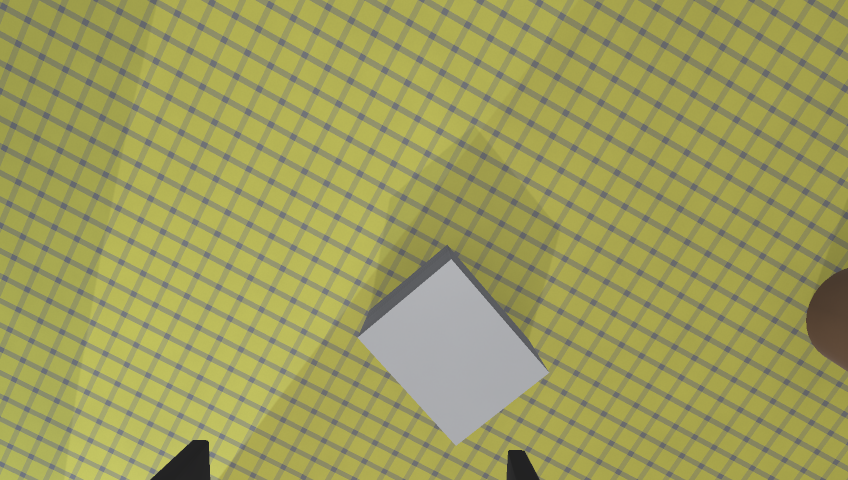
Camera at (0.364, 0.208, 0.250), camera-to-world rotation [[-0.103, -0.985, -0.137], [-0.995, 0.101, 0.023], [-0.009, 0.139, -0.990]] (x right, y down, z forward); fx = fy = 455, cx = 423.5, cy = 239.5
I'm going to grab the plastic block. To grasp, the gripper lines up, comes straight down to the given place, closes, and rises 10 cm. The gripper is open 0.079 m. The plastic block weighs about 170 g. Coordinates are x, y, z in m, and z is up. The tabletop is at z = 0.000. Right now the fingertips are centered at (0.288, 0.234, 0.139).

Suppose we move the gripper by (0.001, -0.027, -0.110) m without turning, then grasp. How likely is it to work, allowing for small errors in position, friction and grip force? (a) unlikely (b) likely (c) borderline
a
